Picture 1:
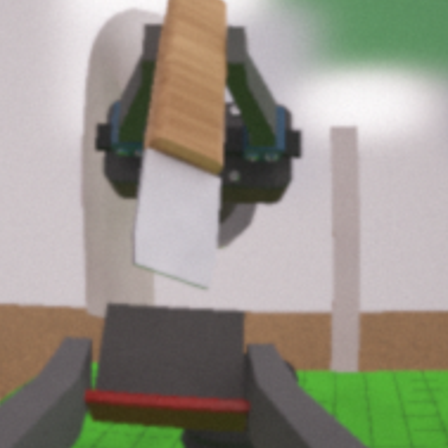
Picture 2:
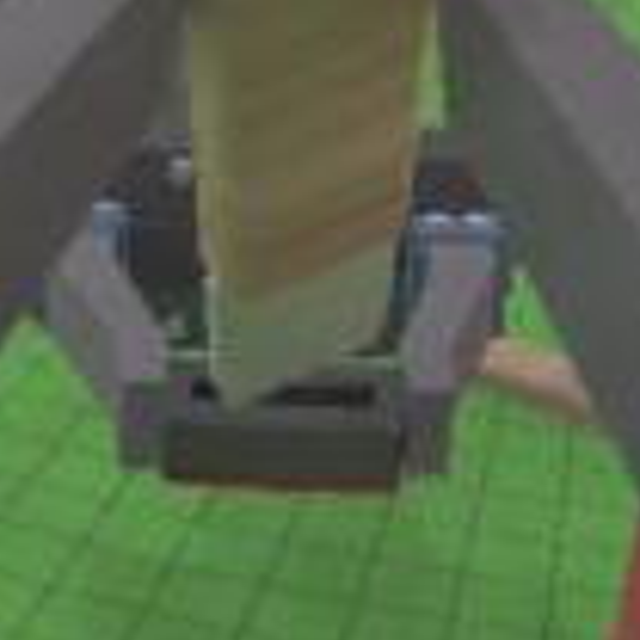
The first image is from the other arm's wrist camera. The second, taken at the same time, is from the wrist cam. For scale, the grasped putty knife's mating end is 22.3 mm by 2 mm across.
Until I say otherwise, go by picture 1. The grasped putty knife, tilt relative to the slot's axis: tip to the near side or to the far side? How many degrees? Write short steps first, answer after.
Tip at (171, 277)
50 mm back along its center line: (186, 122)
If it were straight, that would be at (185, 129)
The difference has a component of 7.4 px to the near side
At about 2.55 px/mm, that's 7.4 / 2.55 = 2.9 mm
Its tail end leans asin(2.9 / 50) = 3° that way, so its tip points to the far side
Answer: Far side, 3 degrees
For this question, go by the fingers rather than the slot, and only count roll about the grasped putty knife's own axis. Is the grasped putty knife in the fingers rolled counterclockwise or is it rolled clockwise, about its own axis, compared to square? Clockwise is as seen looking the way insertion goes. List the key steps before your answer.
Across its tip, its midline runs from (134, 264) to (207, 289)
Square in the fingers, that would run from (130, 274) to (214, 279)
So it's rolled about 31° counterclockwise
Answer: Counterclockwise
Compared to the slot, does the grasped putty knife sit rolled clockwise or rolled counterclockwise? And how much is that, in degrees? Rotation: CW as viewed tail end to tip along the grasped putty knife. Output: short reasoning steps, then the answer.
Across its tip, its midline runs from (134, 264) to (207, 289)
Matched to the slot, that would run from (130, 274) to (214, 279)
So it's rolled about 31° counterclockwise
Answer: Counterclockwise, 31 degrees
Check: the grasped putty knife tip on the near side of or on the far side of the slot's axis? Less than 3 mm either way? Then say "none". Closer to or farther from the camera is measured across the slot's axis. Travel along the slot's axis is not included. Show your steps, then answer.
Picture 1: tip at (171, 277), slot at (176, 316)
Picture 2: tip at (299, 373), slot at (283, 393)
Let g be the gap along the axis, d the offset away from picture 1's camera, and s the offset to the right in picture 1
s ≈ -1.8 mm
In picture 1 it looks 9.2 mm out along the axis: 0.87 g - 0.48 d = 9.2
In picture 2 it looks 2.6 mm out along the axis: 0.35 g - 0.94 d - 0.04 s = 2.6
Solving: g = 11.4 mm, d = 1.6 mm
Answer: none
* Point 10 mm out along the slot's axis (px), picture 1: (179, 279)
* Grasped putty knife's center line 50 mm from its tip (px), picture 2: (307, 163)
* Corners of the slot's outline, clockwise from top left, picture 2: (192, 377), (376, 386), (375, 408), (190, 399)
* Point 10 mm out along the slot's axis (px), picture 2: (284, 366)
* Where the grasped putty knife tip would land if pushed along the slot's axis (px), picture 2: (298, 404)
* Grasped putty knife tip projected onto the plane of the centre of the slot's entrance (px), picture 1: (167, 319)
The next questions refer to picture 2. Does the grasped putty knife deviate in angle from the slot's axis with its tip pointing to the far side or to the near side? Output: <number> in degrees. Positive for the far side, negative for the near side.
-3
